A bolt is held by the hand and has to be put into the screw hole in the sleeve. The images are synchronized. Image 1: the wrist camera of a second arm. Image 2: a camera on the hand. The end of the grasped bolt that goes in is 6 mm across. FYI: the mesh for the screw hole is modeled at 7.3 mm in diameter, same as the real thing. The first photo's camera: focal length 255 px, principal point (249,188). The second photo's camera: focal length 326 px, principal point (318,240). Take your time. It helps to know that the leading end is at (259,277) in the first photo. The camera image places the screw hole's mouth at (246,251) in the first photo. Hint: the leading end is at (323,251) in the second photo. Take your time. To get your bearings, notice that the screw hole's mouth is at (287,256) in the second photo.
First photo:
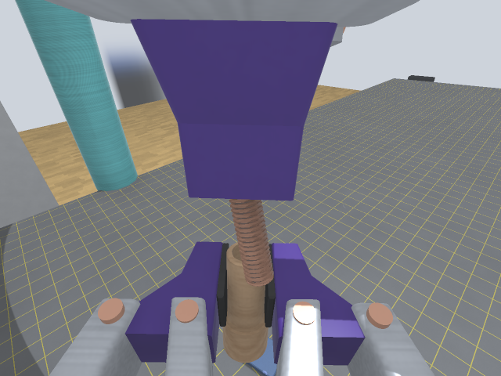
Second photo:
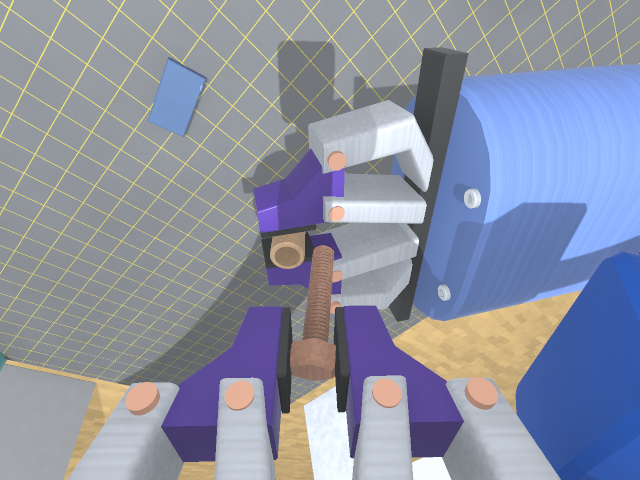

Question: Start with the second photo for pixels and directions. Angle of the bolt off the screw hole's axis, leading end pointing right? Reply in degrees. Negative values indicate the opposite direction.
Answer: +5

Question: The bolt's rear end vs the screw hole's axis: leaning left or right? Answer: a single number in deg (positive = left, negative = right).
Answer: +5

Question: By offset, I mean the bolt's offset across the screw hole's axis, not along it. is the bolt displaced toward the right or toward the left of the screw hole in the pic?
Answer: toward the right

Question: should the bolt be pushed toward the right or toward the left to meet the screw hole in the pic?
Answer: toward the left

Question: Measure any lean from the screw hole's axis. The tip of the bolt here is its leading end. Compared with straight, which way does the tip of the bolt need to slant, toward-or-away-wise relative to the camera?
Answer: Away from the camera

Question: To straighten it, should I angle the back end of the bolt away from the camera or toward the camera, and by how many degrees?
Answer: Toward the camera, 11 degrees

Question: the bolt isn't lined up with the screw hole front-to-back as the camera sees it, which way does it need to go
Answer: back, away from the camera

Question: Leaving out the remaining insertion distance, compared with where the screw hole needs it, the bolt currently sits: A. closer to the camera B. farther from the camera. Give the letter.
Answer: A
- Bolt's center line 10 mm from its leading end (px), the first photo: (251,233)
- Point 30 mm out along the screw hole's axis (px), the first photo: (249,126)
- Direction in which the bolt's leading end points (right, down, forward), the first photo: [0.17, 0.94, 0.30]
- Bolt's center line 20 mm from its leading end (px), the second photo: (317,317)
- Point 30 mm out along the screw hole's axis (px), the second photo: (279,348)
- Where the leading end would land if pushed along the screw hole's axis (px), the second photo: (323,248)
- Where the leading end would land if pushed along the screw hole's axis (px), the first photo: (259,283)

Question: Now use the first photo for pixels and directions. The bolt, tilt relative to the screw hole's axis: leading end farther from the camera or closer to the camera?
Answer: Closer

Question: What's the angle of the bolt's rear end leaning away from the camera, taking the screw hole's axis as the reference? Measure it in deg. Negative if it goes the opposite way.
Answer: +6
